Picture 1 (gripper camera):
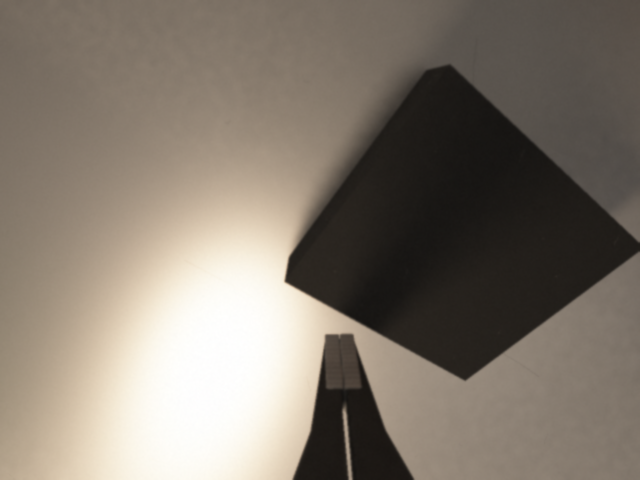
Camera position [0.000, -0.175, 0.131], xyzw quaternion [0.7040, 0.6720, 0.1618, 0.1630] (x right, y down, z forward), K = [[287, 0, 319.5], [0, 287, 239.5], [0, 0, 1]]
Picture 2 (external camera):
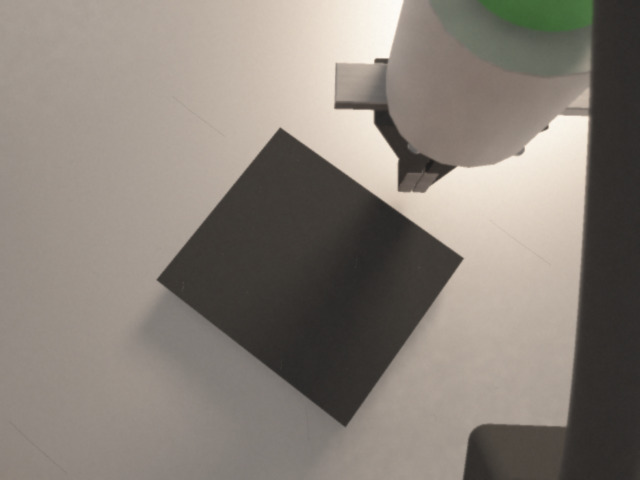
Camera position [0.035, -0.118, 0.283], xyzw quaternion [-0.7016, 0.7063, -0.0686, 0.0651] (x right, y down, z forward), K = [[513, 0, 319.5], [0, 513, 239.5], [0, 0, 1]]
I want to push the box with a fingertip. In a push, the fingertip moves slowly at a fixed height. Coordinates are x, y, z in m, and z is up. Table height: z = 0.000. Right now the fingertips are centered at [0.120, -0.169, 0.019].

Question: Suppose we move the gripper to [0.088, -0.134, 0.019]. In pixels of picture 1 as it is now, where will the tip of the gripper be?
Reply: [409, 295]

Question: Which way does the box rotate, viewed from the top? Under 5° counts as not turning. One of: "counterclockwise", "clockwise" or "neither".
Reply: neither

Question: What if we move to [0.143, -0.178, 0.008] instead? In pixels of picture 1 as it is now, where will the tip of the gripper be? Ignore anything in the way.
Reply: [323, 358]

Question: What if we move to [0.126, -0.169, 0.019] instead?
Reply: [338, 353]

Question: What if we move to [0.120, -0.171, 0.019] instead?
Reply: [335, 345]

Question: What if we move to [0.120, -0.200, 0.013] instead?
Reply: [281, 338]

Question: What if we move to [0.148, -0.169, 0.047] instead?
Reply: [343, 430]

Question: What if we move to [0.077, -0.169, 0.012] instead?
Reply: [336, 270]
